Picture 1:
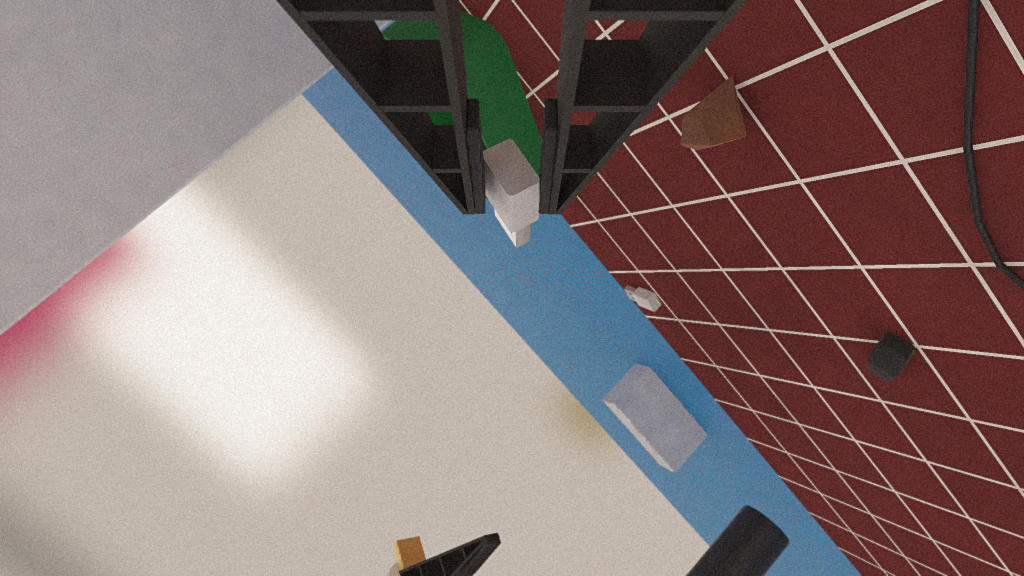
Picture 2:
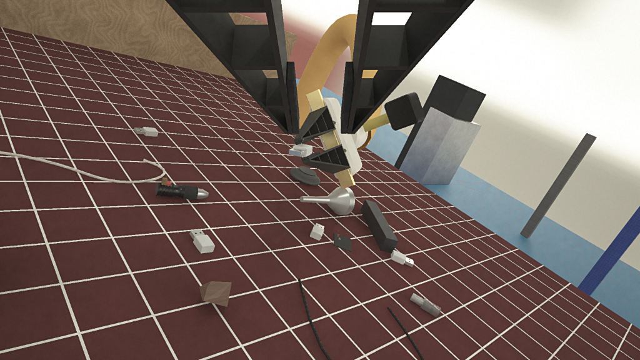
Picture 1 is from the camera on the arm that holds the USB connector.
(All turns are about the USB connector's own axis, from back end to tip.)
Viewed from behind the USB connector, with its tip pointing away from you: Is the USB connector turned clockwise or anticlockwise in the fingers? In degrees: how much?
30 degrees anticlockwise
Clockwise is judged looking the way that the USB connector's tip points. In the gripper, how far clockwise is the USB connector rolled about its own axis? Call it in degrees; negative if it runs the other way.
-30
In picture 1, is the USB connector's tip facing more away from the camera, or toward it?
Away
